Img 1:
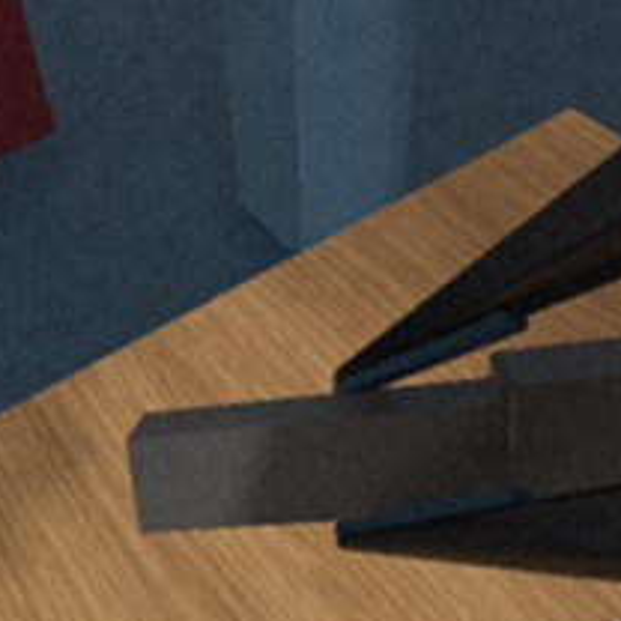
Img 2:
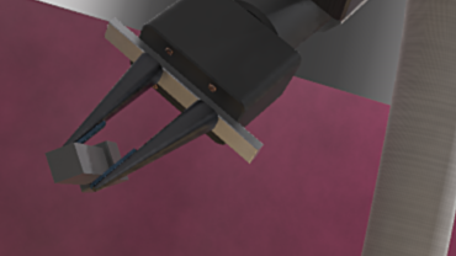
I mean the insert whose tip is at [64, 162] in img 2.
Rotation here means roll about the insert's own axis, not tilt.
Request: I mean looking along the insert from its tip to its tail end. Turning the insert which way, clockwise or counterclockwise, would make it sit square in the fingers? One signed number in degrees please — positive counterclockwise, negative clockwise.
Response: 29

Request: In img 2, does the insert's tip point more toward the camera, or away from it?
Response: toward

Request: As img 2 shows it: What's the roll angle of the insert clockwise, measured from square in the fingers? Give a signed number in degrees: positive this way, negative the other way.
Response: 29
